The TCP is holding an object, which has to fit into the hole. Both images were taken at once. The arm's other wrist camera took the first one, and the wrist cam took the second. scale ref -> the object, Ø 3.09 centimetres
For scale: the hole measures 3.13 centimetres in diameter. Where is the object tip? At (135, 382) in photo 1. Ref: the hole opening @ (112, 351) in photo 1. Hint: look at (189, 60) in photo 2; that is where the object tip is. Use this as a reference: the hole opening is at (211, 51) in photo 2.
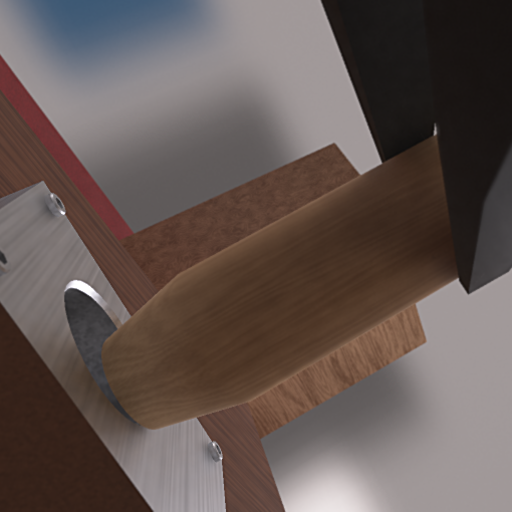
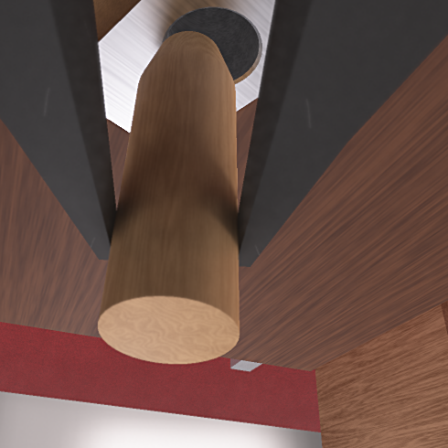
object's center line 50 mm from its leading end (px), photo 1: (348, 261)
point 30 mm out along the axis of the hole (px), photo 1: (248, 283)
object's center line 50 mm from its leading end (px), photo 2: (181, 165)
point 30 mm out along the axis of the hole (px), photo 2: (210, 118)
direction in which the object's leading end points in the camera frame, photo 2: [0.06, -0.79, 0.61]
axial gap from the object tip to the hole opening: 1.4 mm
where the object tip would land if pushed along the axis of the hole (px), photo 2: (189, 57)
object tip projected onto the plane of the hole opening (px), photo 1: (128, 386)
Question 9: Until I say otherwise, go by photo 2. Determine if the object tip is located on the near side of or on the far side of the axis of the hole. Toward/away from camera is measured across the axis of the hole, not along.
far side
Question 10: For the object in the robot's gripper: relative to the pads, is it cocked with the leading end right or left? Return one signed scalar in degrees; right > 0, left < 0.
+0.9
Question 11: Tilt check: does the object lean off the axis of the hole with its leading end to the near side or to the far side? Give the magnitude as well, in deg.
far side, 6.7°
